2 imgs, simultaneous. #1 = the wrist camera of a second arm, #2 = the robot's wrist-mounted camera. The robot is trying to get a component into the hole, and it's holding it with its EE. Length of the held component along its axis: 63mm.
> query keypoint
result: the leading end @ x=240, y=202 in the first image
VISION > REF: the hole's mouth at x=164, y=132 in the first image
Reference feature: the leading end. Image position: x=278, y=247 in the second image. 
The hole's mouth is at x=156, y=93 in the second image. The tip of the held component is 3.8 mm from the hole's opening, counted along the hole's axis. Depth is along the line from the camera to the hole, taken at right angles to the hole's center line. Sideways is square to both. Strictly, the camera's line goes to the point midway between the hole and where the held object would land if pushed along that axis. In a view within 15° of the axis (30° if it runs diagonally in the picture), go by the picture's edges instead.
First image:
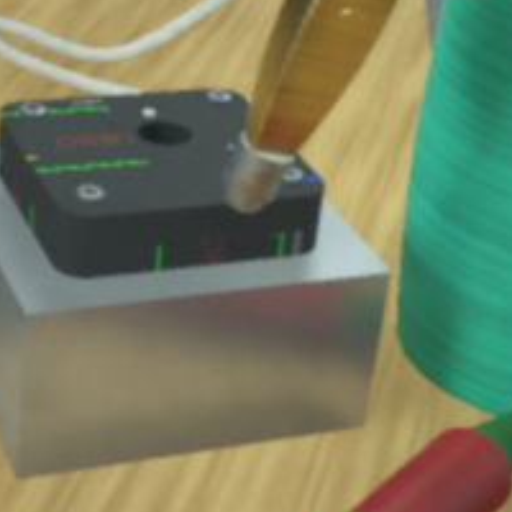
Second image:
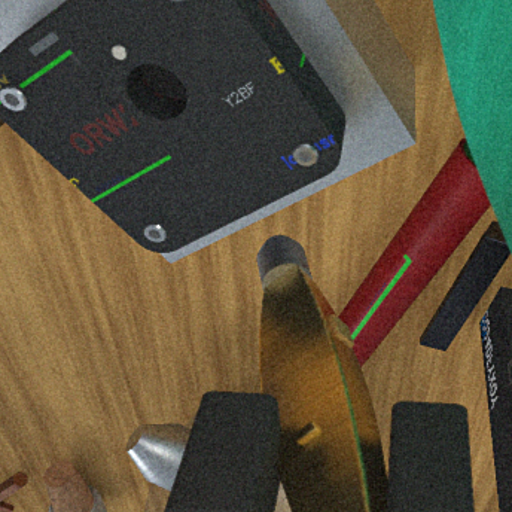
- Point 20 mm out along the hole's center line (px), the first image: x=175, y=20
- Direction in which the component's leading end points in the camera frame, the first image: [-0.39, 0.81, 0.44]
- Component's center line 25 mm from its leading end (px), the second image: x=303, y=347
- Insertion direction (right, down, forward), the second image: [0.02, -0.68, 0.73]
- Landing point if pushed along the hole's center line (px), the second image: x=281, y=234
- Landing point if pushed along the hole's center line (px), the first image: x=237, y=224
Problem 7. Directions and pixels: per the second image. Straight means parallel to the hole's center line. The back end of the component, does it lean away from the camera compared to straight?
No
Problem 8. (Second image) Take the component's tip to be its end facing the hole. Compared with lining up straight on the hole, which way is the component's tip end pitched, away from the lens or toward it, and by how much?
Away from the lens, 10°
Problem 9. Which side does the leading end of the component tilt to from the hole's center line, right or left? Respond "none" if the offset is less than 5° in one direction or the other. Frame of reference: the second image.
Left
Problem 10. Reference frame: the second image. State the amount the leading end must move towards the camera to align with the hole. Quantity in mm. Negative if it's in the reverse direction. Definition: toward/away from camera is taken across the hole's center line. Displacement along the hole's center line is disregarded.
17.5
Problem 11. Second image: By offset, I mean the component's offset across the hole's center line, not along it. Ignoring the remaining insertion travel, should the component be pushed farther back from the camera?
No.
